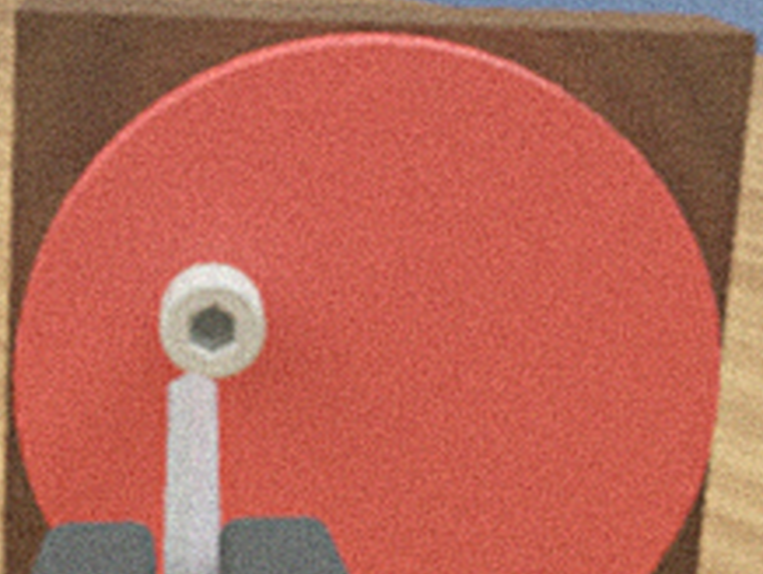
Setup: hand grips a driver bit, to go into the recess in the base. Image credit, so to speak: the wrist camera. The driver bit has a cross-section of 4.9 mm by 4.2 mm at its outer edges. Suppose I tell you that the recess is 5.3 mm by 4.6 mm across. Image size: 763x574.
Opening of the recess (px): (213, 330)
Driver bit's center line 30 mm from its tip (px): (192, 546)
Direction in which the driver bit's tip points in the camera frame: [0.09, -0.34, 0.94]
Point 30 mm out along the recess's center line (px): (221, 424)
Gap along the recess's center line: 9.3 mm
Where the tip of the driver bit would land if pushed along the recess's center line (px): (192, 366)
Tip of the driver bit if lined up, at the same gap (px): (215, 356)
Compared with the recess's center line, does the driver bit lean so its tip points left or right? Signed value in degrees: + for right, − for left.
1.4
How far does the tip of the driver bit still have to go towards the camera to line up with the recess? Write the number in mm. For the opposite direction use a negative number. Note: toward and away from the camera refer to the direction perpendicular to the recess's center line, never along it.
3.5
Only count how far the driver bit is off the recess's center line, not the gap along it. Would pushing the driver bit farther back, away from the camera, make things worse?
Yes
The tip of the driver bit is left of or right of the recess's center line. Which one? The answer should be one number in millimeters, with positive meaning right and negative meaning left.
-2.3
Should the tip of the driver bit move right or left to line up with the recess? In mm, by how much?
Right, 2.3 mm
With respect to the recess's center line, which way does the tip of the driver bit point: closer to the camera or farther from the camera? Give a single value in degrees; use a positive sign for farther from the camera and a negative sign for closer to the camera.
-6.8
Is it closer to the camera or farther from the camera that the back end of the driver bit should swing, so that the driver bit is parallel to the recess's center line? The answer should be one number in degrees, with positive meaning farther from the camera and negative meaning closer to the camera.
-6.8
